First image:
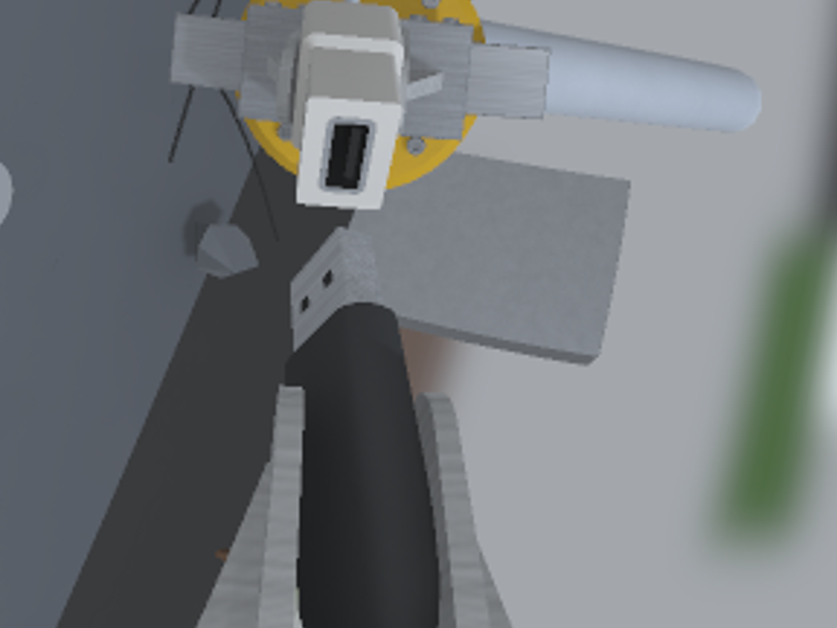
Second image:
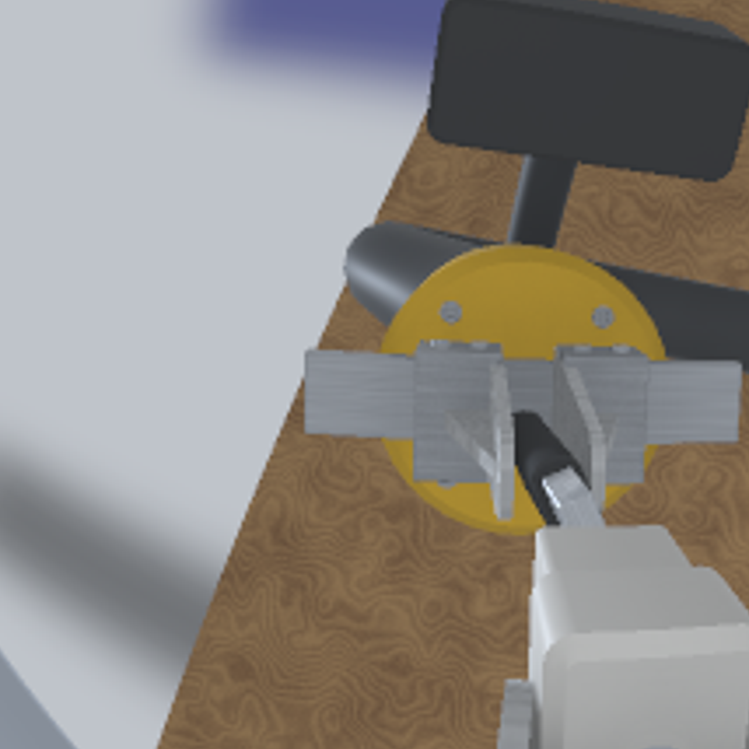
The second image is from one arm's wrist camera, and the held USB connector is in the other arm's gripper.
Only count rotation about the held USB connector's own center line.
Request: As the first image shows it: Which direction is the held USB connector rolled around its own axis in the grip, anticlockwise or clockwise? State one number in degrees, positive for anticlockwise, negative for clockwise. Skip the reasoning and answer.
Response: -24
